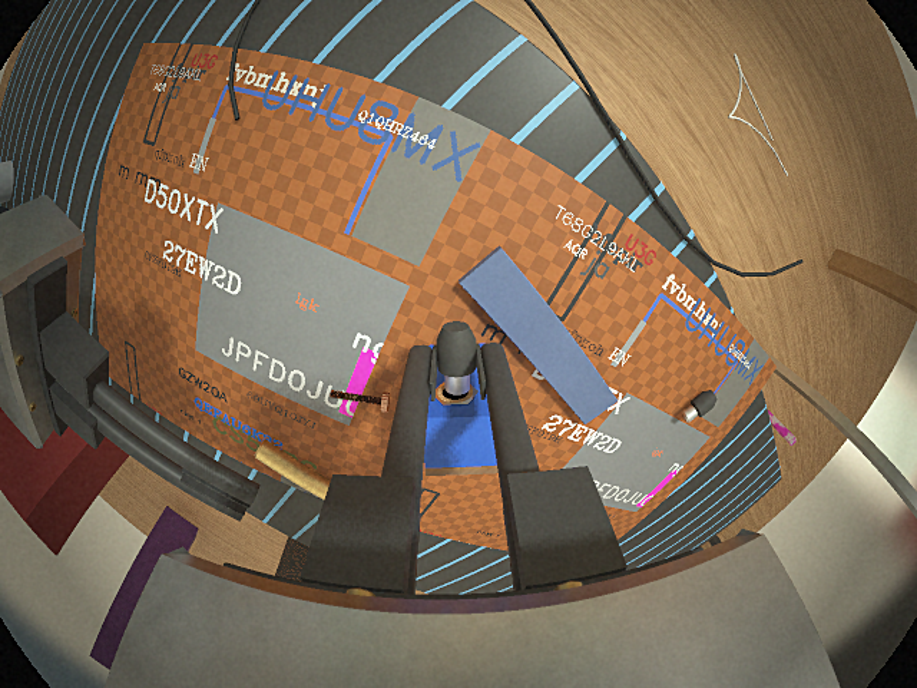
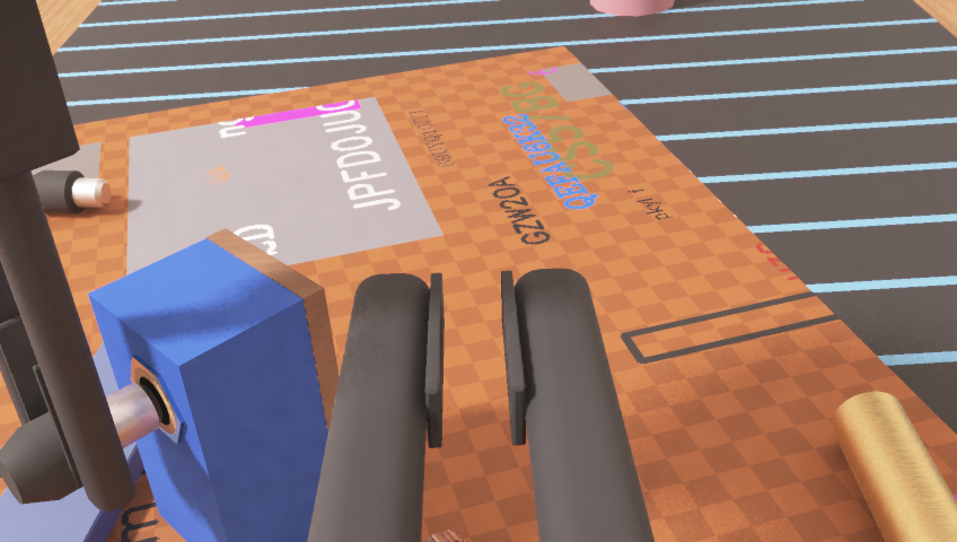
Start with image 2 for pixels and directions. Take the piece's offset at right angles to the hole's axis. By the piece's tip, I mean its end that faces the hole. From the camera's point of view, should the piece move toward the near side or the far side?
Toward the near side.
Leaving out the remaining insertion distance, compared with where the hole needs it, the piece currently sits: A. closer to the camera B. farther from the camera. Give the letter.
B
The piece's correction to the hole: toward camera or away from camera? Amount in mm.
Toward camera, 2 mm.
